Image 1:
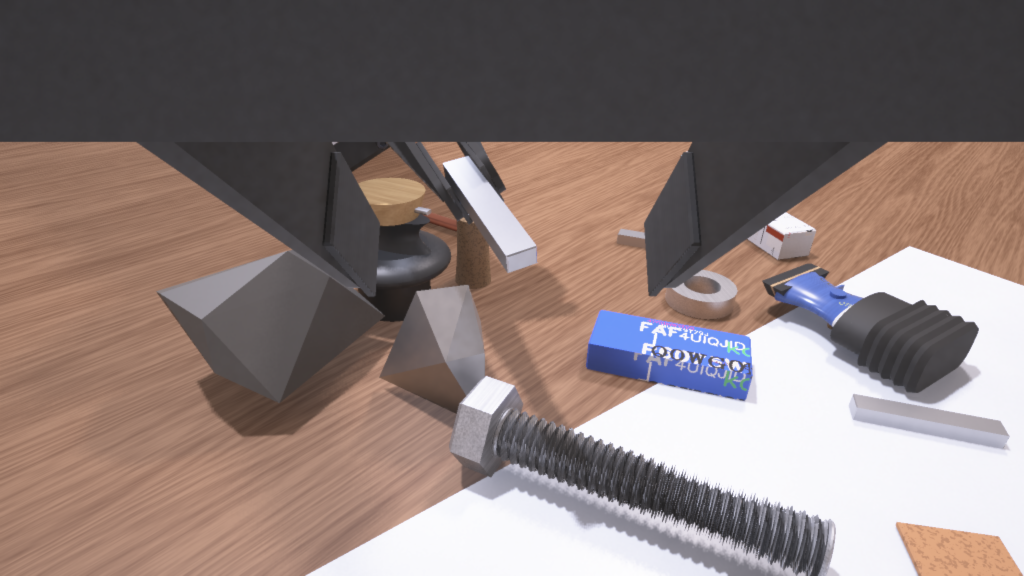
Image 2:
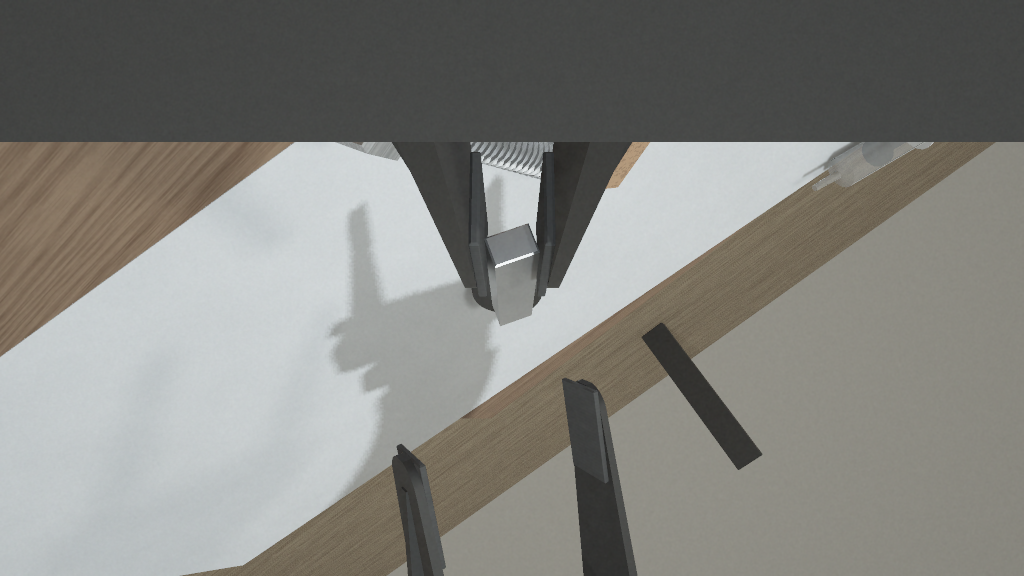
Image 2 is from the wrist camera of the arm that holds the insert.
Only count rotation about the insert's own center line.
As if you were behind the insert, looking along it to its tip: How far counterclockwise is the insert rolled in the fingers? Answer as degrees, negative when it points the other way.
20
